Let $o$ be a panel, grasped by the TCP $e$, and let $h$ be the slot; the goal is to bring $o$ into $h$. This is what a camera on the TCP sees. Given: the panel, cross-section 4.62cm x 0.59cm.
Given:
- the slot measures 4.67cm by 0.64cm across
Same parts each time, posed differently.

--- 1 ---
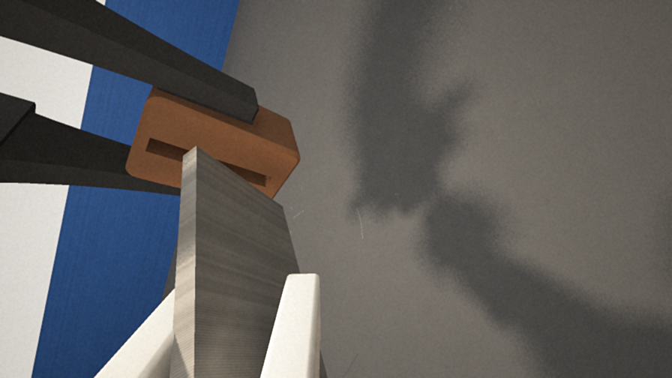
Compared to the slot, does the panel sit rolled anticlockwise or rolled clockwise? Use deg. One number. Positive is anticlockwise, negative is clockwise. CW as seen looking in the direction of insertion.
-24

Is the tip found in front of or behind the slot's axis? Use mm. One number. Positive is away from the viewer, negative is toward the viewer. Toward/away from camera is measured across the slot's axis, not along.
1.1

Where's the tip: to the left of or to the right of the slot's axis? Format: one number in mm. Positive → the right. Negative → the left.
9.2

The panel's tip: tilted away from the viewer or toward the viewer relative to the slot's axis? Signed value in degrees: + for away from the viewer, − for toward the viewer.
-1
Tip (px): (240, 184)
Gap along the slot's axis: 9.8 mm

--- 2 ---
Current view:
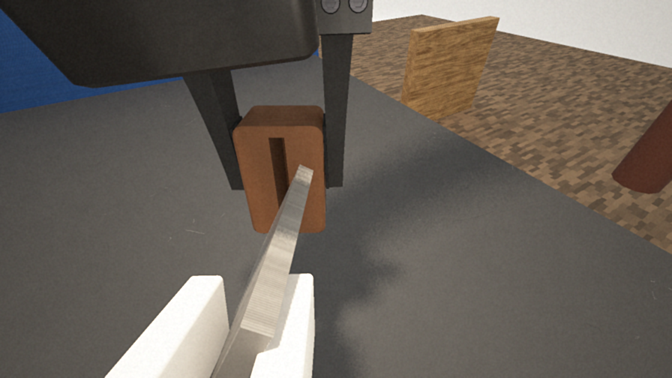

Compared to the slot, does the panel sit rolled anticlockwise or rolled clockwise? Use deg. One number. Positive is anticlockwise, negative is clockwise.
-26

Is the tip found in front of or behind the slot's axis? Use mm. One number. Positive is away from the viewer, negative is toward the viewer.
5.3

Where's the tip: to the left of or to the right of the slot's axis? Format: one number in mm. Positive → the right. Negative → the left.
4.1

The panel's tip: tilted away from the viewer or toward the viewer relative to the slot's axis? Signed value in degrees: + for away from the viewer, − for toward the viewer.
5
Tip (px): (285, 211)
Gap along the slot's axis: 10.7 mm
